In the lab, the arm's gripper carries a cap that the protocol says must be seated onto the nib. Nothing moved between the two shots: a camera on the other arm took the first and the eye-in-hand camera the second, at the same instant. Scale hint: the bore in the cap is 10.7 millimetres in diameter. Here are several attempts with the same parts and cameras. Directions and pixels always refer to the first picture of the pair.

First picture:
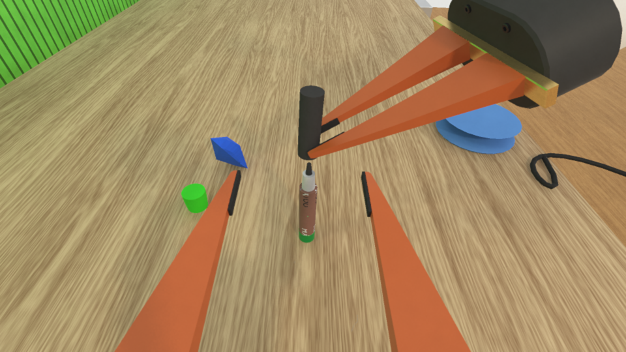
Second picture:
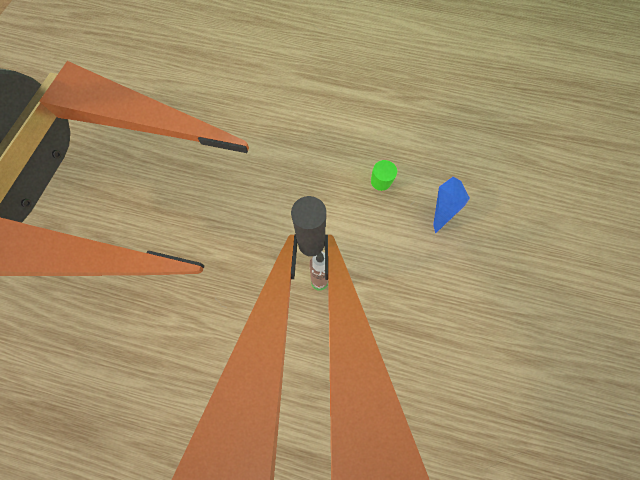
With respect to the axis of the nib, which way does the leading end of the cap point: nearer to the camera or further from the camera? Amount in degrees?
0°
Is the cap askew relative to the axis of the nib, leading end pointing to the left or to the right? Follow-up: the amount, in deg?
2° left
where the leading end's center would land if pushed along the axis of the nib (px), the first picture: [307, 168]
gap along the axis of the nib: 13.1 mm

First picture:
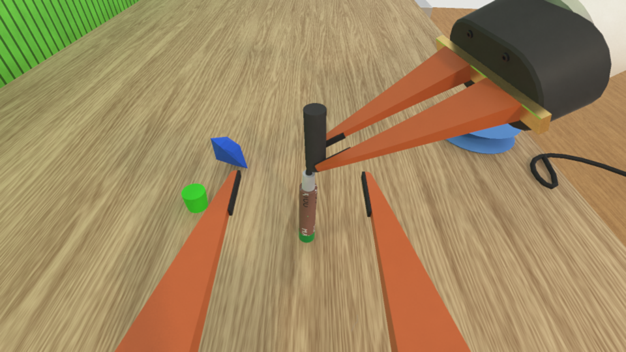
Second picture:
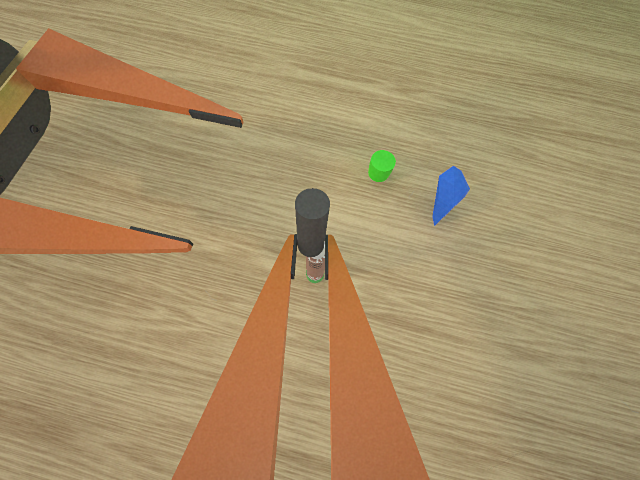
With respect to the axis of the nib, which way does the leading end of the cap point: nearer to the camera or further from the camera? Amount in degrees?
0°
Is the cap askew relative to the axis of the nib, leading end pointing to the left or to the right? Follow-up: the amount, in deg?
3° right
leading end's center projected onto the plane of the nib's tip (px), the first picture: [315, 166]
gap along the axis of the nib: 0.5 mm

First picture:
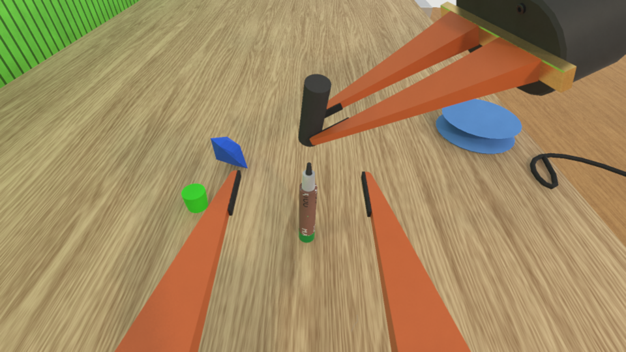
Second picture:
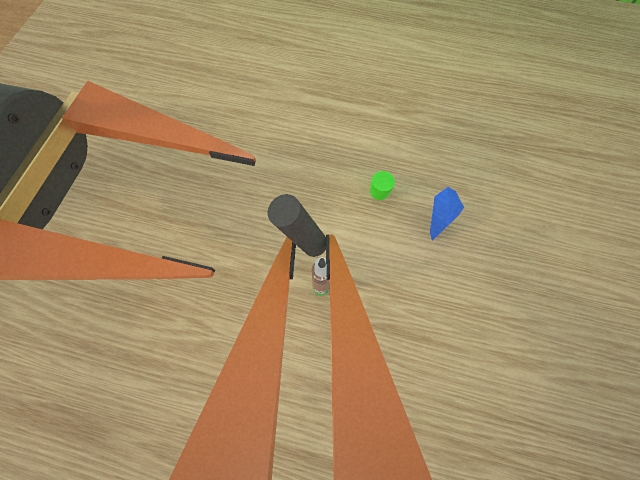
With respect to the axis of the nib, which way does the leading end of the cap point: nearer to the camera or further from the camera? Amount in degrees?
15° further
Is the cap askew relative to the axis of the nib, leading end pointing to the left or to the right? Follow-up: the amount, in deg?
5° left
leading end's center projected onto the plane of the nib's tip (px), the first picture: [308, 167]
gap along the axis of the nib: 25.3 mm
